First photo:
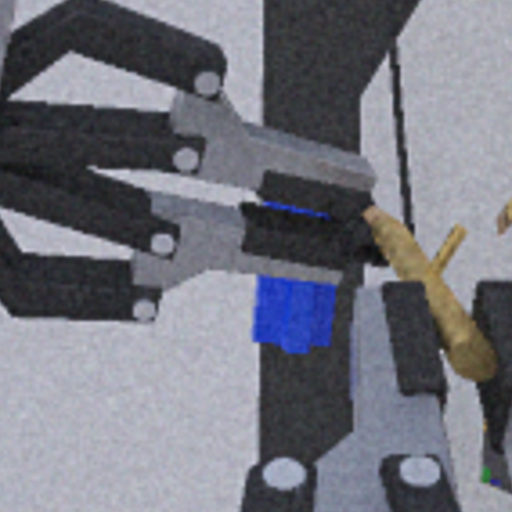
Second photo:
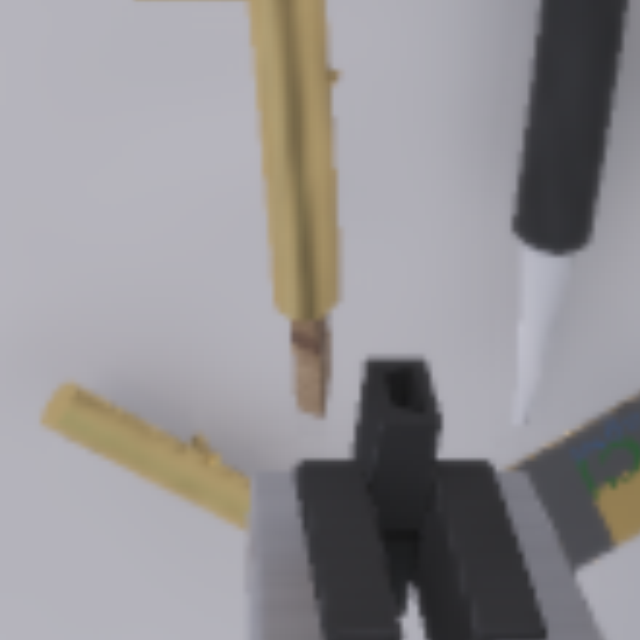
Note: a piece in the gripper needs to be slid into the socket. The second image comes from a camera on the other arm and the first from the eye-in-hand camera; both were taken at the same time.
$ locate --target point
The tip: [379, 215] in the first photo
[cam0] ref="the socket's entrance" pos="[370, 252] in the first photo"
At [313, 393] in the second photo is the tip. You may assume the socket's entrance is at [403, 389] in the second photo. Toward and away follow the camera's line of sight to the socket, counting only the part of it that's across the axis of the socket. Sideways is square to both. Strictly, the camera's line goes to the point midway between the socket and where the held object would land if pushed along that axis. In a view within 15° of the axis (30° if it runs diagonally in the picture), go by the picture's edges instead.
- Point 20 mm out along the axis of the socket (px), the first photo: [392, 304]
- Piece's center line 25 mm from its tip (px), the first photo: [406, 257]
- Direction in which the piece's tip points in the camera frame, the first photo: [-0.05, -0.34, 0.94]
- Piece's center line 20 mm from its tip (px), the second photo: [301, 199]
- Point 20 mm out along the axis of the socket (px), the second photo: [434, 187]
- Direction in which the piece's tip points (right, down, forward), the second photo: [0.14, 0.72, 0.68]
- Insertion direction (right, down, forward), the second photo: [0.00, 0.77, 0.64]
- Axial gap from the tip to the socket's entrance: 0 mm
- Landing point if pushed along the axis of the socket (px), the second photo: [313, 397]
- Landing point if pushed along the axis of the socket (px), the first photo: [378, 214]
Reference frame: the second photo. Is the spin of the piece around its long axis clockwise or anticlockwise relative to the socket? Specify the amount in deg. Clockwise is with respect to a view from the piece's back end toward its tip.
Unclear from this view: somewhere between 28° clockwise and 0°. A closer look or another angle would help.
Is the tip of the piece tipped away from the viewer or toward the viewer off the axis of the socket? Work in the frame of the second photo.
Away
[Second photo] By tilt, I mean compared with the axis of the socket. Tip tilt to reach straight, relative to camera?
6° toward the camera.
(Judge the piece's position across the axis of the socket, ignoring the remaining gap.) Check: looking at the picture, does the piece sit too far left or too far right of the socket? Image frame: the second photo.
Too far left
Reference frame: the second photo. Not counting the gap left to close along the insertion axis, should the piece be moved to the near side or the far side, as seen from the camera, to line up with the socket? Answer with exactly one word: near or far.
far
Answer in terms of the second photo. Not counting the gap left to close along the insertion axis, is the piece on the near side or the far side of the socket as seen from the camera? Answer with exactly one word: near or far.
near
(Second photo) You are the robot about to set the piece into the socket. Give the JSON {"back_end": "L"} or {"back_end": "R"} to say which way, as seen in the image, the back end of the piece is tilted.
{"back_end": "L"}
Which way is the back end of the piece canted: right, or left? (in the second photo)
It's canted left.
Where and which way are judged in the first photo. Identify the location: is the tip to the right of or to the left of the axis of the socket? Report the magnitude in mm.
4 mm right
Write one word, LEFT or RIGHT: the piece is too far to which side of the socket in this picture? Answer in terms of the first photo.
RIGHT
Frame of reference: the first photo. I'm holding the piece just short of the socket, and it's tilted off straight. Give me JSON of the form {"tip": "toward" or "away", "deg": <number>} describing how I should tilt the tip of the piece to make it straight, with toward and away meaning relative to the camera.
{"tip": "toward", "deg": 9}
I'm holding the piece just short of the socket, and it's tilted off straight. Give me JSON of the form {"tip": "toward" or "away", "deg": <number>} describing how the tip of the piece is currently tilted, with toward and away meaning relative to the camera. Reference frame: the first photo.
{"tip": "away", "deg": 9}
